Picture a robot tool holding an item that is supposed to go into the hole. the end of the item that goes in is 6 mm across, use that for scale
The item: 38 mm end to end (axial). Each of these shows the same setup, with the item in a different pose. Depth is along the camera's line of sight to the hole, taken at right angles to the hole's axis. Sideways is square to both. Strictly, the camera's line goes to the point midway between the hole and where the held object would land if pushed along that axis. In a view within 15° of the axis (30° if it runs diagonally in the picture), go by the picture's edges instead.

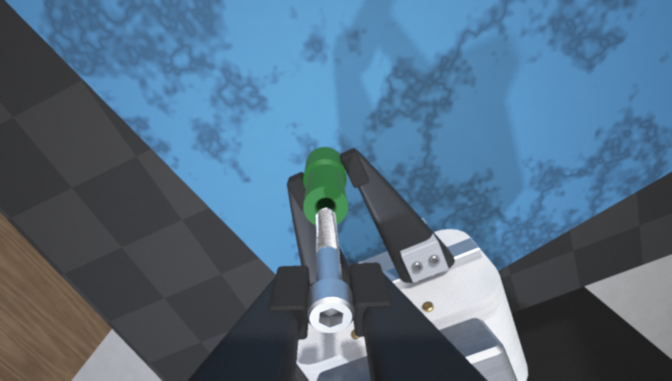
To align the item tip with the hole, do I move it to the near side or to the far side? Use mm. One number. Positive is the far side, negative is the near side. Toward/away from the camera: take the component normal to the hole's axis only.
0.0
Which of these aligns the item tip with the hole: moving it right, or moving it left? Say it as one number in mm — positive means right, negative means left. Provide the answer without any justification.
0.0
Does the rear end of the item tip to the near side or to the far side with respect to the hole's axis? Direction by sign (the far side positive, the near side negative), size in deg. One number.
4

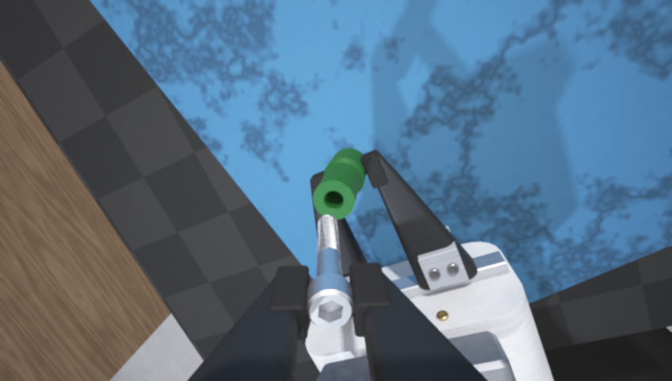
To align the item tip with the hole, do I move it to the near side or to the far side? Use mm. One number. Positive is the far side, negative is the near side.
-2.4
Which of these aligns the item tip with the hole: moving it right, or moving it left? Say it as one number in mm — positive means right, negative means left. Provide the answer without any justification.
-1.2

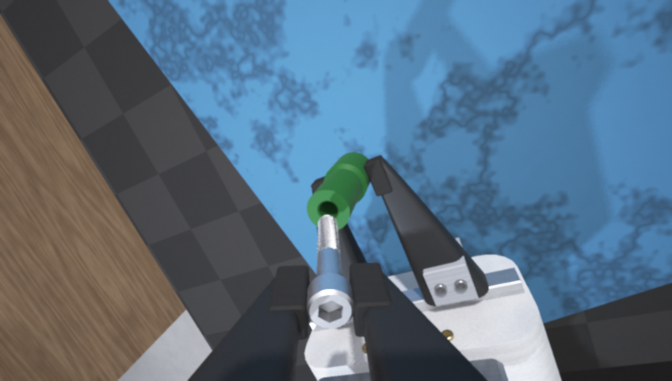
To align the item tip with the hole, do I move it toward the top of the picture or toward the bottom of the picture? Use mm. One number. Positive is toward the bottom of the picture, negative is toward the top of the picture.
-1.7
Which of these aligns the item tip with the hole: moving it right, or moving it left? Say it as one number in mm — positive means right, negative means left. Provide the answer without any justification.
-1.3

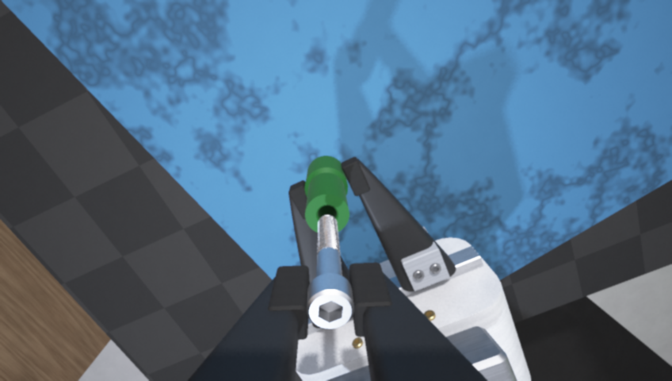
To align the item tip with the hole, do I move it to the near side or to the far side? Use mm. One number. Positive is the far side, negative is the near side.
0.0
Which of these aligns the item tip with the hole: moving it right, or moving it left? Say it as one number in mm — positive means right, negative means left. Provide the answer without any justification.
0.0
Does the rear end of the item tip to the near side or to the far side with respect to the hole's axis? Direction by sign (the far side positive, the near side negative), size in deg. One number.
0

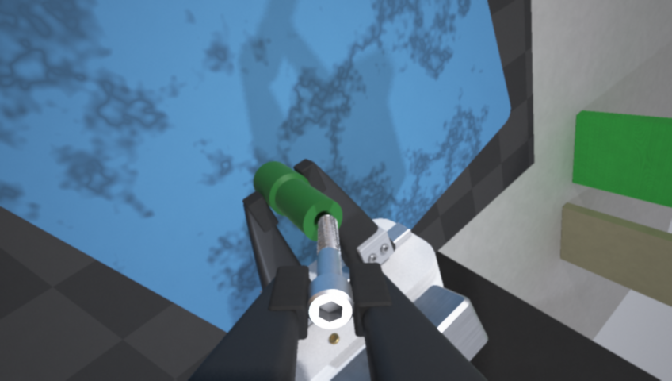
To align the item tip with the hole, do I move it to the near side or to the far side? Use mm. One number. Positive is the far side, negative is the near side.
1.5
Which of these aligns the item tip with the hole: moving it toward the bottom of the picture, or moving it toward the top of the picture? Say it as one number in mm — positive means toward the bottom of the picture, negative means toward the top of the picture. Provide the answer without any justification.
0.2
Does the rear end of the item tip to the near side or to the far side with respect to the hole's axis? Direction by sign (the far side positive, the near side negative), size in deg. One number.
-22

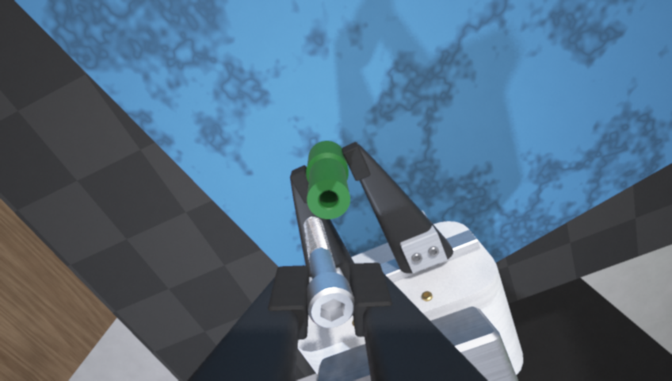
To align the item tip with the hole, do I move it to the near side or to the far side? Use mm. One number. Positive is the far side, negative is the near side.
-3.8
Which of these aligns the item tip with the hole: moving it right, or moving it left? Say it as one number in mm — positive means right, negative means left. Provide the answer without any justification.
4.9
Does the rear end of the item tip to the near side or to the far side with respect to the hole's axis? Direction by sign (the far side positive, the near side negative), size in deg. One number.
-4

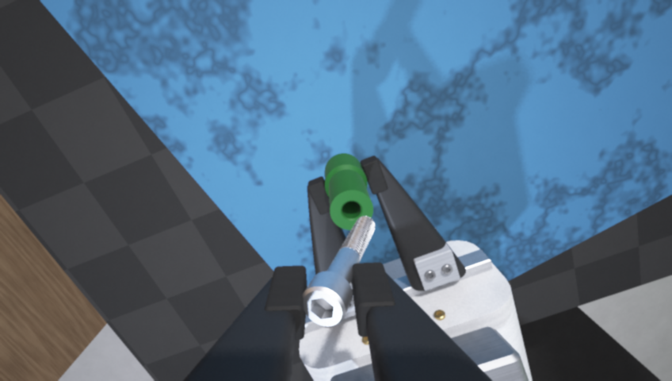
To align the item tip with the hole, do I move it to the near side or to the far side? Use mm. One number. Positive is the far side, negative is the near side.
-1.3
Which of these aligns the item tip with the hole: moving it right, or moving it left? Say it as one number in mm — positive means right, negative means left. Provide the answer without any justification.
-3.2
